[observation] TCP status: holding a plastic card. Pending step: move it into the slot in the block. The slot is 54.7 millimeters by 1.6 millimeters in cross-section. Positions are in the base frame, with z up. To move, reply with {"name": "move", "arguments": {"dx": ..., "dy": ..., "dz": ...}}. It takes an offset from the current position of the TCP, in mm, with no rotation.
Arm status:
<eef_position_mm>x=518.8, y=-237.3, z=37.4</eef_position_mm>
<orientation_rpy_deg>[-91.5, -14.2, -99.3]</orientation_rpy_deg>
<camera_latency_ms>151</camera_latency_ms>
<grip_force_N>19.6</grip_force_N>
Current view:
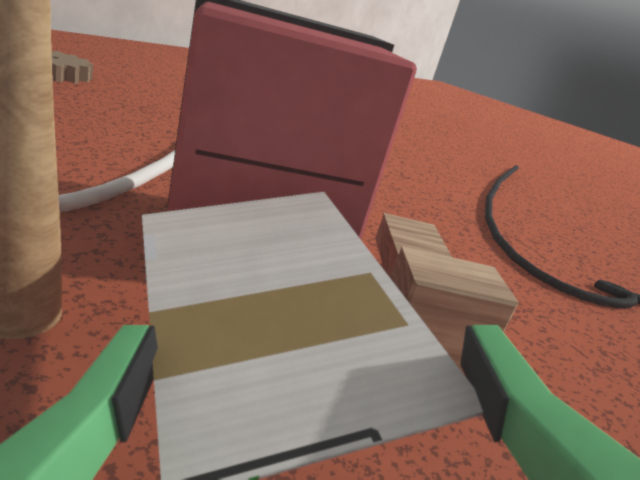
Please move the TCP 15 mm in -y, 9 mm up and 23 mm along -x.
{"name": "move", "arguments": {"dx": -23.0, "dy": -15.0, "dz": 9.0}}
